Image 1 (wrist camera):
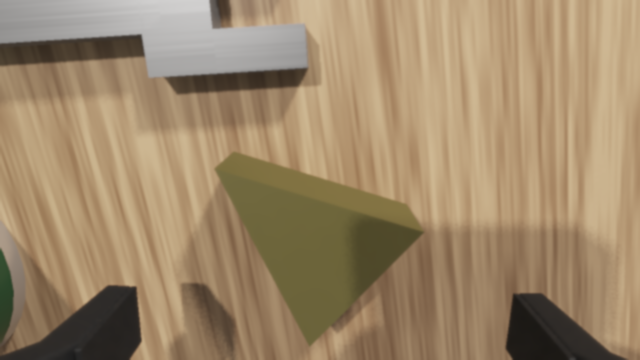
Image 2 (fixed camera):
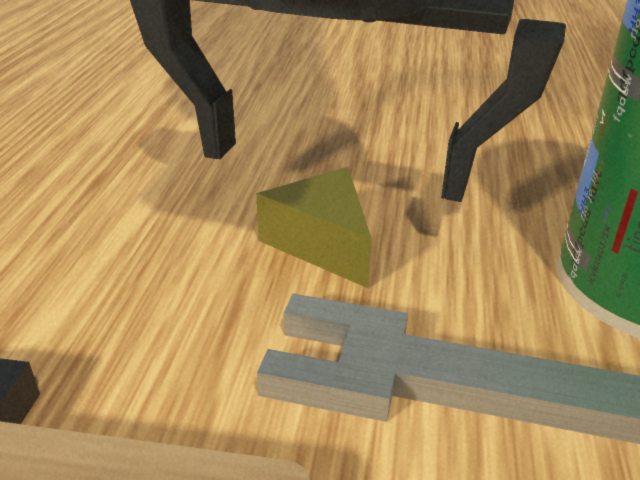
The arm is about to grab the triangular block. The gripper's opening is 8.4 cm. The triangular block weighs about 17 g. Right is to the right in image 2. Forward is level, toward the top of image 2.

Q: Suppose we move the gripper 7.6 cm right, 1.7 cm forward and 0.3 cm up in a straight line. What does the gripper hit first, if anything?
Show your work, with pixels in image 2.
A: Path of the gripper's tip: (331, 169) to (525, 142)
Height above the table: 2.5 cm to 2.8 cm
After 1.8 cm, a finger hits the can at (620, 30).
Answer: The can
